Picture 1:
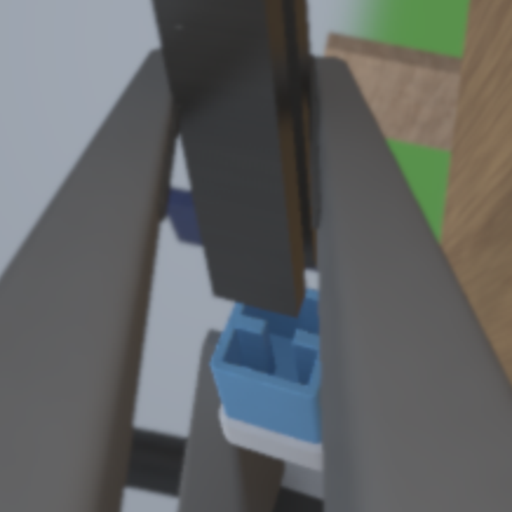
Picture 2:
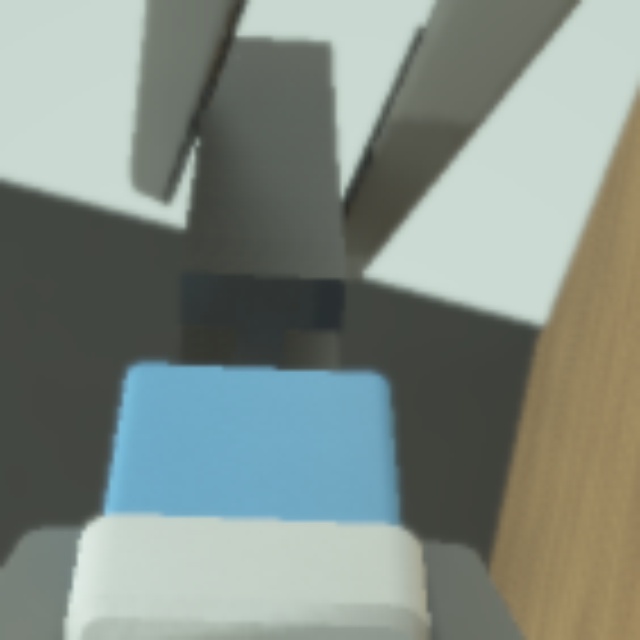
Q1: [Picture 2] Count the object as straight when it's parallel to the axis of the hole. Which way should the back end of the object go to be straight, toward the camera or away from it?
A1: Toward the camera, by 3°.
